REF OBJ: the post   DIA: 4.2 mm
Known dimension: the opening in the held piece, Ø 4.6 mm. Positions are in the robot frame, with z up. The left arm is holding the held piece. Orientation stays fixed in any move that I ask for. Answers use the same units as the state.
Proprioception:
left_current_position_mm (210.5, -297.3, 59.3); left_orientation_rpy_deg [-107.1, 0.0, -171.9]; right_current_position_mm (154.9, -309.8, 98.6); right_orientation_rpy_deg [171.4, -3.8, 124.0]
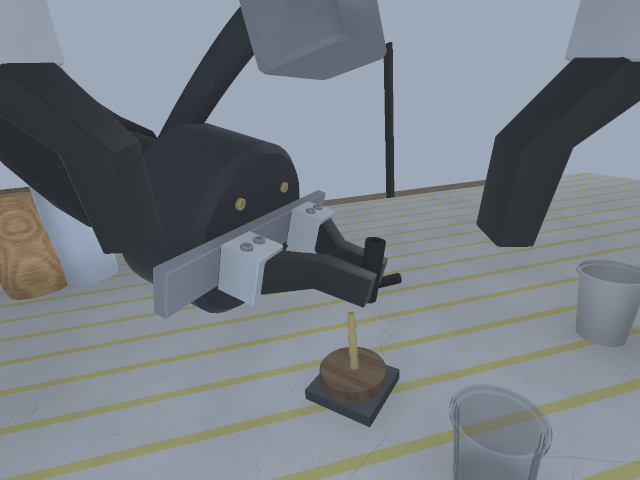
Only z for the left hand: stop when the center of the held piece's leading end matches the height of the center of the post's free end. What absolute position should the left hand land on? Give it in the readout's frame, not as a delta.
(210.5, -297.3, 50.6)
